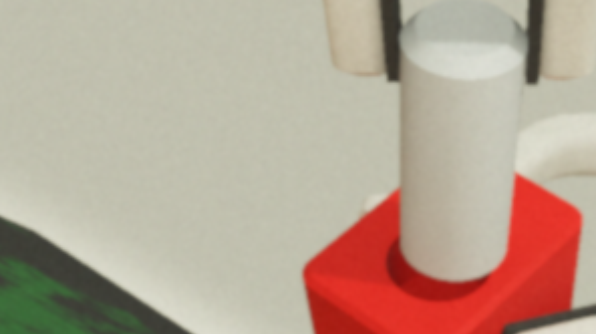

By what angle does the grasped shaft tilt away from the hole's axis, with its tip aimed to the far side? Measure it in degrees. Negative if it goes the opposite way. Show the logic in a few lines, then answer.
Tip at [453, 250]
30 mm back along its center line: [461, 94]
If it were straight, that would be at [450, 102]
The difference has a component of 7.7 px to the far side
At about 4.85 px/mm, that's 7.7 / 4.85 = 1.6 mm
Its tail end leans asin(1.6 / 30) = 3° that way, so its tip points to the near side
Answer: -3
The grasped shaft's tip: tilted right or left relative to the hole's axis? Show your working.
Tip at [453, 250]
30 mm back along its center line: [461, 94]
If it were straight, that would be at [450, 102]
The difference has a component of 11.3 px right
At about 7.24 px/mm, that's 11.3 / 7.24 = 1.6 mm
Its tail end leans asin(1.6 / 30) = 3° that way, so its tip points left
Answer: Left
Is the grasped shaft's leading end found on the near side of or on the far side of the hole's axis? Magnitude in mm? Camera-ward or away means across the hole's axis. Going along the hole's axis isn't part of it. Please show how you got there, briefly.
Tip at [453, 250], hole at [439, 260]
Gap along the axis ≈ 0.6 mm
Pushed straight in, it lands at [453, 253]
Its miss has a component of 6.5 px to the far side
Scale that way ≈ 4.65 px/mm
Offset = 6.5 / 4.65 = 1.4 mm
Answer: 1.4 mm to the far side
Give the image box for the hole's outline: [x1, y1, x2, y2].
[385, 220, 493, 302]
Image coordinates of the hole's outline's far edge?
[438, 220]
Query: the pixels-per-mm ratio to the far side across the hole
4.7
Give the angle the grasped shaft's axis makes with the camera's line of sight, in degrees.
46
